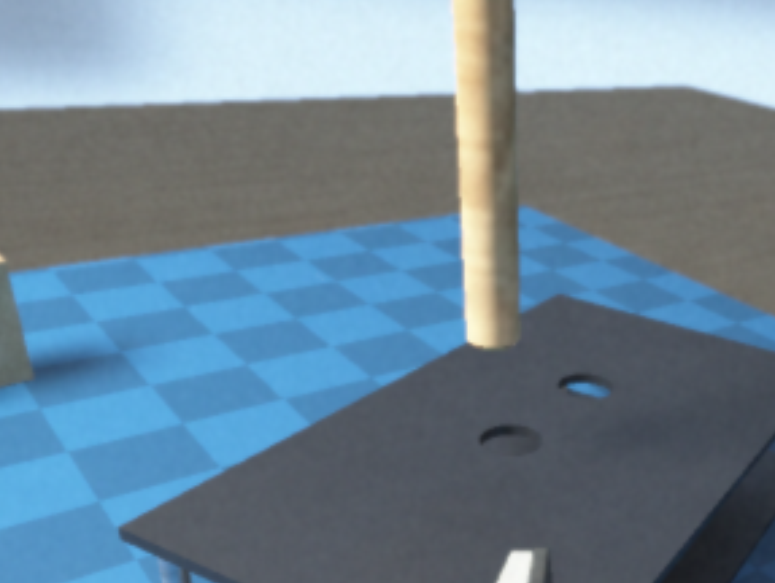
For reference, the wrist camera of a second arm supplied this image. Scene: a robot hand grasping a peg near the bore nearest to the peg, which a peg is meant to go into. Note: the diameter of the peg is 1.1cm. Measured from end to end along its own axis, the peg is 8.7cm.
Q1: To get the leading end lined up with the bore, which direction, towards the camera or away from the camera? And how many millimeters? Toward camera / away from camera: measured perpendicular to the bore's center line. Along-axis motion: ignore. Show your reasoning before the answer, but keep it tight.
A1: Leading end at (494, 344), bore at (511, 440)
Gap along the axis ≈ 24.7 mm
Pushed straight in, it lands at (493, 447)
Its miss has a component of 7.2 px towards the camera
Scale that way ≈ 2.24 px/mm
Offset = 7.2 / 2.24 = 3.2 mm
Answer: Away, 3.2 mm

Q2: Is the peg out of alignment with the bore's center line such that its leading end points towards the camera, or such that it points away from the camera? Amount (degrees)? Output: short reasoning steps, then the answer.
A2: If it were straight, the peg would be seen about 66° from end-on
It's seen about 69° from end-on
Its tail end leans 69 - 66 = 3° away from the camera, so its leading end points towards the camera
Answer: Towards, 3°

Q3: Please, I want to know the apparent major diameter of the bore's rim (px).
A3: 64 px

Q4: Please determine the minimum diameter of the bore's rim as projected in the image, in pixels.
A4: 31 px

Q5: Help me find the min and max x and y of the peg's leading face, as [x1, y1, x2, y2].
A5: [476, 338, 512, 351]

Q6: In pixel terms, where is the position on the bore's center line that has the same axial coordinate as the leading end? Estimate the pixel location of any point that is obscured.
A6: (513, 339)
